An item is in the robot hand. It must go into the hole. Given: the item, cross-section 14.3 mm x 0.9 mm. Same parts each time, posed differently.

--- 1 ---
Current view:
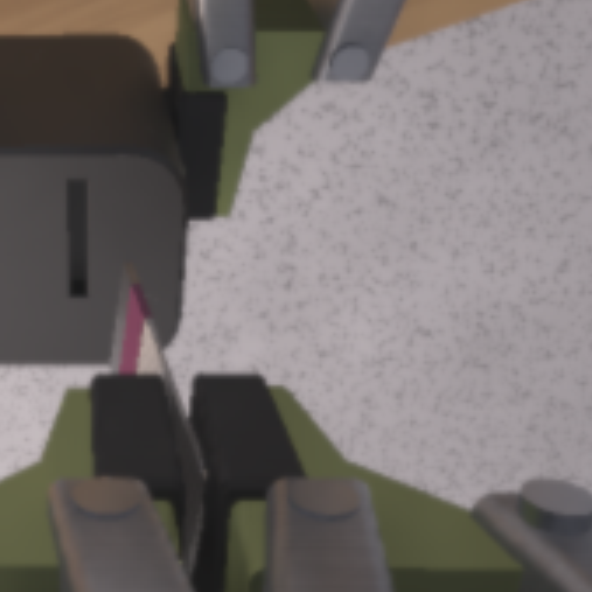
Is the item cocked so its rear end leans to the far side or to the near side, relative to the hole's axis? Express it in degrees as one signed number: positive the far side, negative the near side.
5

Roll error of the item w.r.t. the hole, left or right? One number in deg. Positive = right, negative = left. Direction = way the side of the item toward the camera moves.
5

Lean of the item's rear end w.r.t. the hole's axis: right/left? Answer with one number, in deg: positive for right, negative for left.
9

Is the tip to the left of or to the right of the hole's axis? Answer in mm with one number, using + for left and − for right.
-4.4

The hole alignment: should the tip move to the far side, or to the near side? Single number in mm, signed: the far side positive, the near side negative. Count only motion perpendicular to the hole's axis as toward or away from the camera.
-2.6

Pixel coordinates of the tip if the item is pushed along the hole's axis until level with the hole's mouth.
[115, 258]

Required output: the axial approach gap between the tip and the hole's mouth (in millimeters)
14.2

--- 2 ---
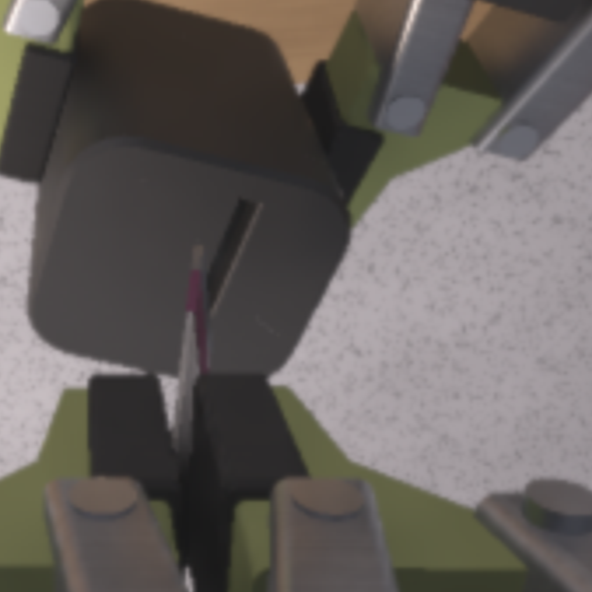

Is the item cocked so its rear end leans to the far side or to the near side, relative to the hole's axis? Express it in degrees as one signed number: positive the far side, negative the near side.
7

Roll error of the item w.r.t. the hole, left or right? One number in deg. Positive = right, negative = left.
-24

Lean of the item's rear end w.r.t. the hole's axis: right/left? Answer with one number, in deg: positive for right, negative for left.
-11

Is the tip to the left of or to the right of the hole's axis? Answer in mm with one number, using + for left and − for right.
3.0

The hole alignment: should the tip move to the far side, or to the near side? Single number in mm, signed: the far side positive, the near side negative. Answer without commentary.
1.9

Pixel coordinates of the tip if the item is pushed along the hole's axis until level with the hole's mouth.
[196, 251]

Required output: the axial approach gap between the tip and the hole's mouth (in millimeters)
9.1

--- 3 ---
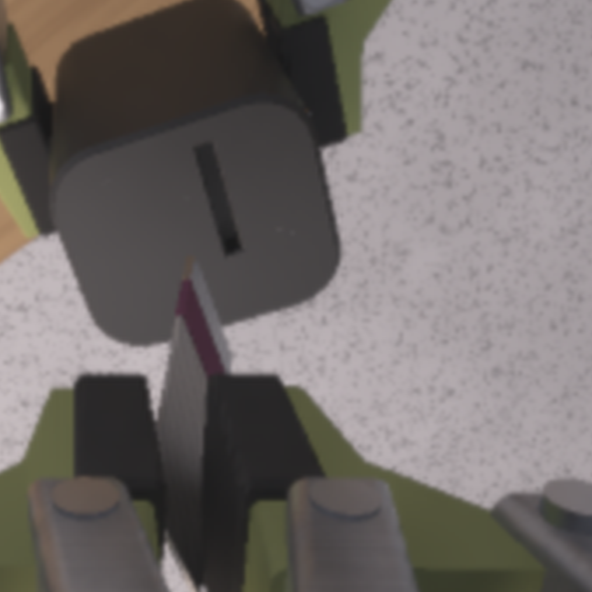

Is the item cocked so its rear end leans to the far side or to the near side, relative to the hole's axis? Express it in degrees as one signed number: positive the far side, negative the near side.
4

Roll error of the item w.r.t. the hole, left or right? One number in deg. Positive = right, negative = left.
-2

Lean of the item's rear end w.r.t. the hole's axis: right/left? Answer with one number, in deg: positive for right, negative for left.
-13

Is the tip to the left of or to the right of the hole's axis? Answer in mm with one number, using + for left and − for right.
4.1

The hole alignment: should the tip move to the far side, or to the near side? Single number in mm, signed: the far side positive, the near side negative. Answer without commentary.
-1.6

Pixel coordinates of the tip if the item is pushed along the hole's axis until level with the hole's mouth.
[190, 220]

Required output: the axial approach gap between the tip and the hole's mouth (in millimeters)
21.3

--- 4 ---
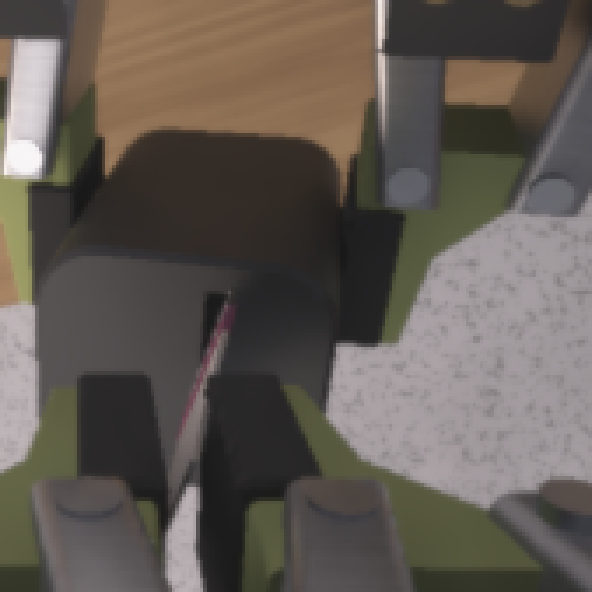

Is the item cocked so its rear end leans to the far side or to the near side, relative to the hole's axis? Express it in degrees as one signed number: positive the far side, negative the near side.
0

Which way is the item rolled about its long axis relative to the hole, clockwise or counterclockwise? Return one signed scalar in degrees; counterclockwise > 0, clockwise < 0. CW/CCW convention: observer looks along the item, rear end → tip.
-14

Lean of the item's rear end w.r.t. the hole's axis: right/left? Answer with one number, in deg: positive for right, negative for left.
0

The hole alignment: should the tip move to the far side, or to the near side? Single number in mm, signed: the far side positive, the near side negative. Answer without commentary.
1.7

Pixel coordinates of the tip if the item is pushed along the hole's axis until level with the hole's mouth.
[213, 343]

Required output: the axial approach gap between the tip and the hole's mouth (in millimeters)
0.2

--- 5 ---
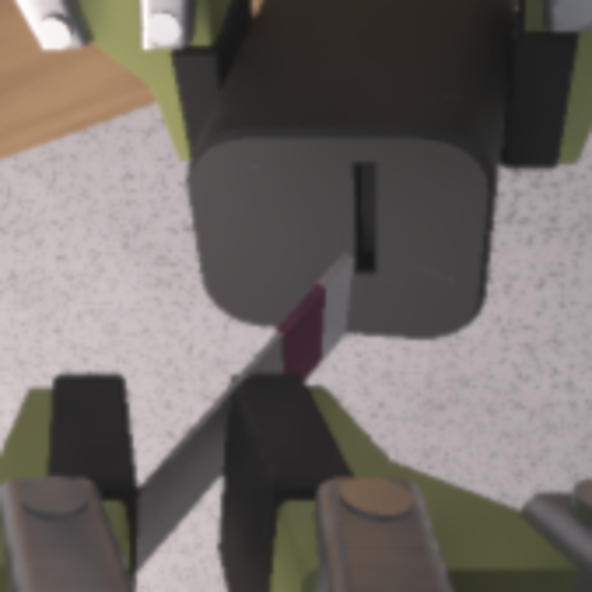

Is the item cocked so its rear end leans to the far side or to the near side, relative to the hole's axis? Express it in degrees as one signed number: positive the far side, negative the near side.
18

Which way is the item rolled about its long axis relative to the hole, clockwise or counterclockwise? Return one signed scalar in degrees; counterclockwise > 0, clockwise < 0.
-10

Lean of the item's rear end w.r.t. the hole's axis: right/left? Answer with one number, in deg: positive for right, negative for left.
-24

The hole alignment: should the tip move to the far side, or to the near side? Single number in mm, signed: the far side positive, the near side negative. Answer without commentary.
6.2

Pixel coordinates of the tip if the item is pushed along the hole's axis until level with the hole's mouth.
[373, 176]

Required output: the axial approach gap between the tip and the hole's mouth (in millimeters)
19.9

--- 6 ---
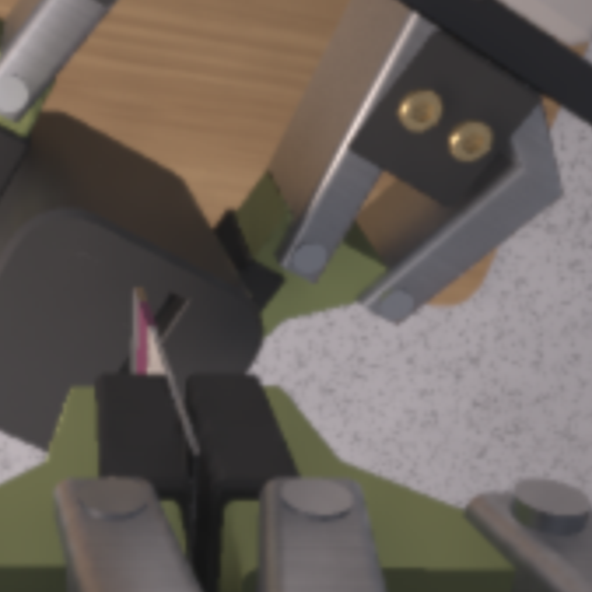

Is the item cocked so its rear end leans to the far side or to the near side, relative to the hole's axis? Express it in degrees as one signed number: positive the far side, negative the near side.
1

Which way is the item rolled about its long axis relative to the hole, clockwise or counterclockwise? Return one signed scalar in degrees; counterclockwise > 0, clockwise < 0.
30

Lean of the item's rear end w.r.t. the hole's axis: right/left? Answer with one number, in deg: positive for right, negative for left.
1

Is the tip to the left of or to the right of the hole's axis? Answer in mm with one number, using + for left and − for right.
0.9

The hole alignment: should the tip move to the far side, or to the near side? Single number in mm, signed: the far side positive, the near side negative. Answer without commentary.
4.4

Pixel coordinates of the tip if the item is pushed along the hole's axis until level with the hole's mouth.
[129, 319]

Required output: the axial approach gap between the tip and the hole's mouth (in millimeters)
6.6

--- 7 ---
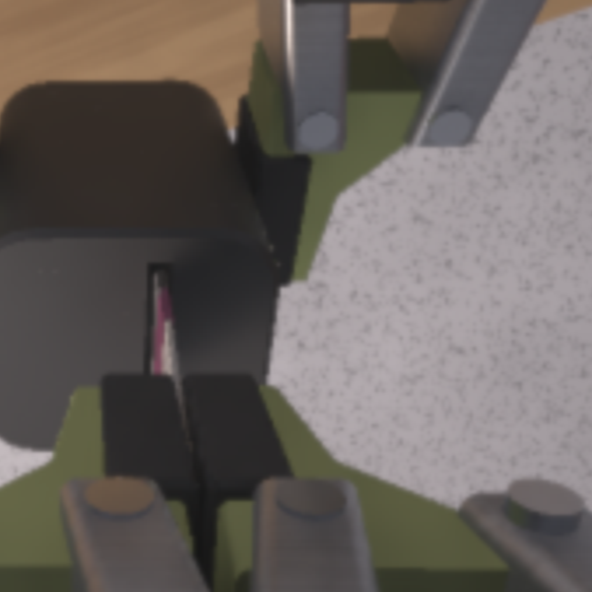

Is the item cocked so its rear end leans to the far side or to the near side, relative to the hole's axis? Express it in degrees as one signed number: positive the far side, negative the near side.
0

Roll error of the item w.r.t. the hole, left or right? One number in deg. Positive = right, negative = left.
0

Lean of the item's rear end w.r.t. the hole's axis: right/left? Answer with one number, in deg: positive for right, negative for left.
0

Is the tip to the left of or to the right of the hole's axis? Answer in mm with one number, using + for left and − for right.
0.0

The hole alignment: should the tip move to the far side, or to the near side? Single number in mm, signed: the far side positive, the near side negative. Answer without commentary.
0.0

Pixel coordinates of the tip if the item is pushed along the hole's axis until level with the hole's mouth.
[157, 326]

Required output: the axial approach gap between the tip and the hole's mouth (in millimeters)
0.2

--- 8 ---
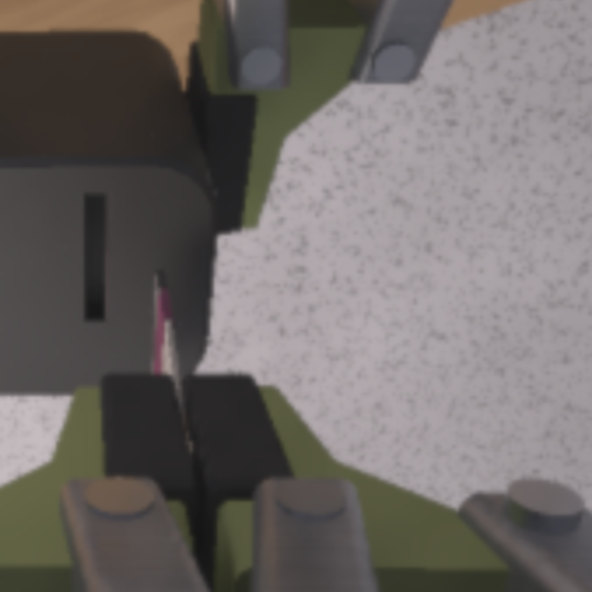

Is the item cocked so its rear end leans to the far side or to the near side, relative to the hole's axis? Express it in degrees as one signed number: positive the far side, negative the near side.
0

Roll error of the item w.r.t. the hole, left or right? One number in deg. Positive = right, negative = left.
0

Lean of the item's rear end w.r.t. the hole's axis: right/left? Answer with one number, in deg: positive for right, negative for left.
0

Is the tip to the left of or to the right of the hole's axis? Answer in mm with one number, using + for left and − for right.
-6.0

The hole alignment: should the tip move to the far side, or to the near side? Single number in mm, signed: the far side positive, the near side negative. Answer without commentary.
-7.6

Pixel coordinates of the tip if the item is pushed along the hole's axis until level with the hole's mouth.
[155, 313]

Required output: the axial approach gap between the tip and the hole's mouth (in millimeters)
2.8
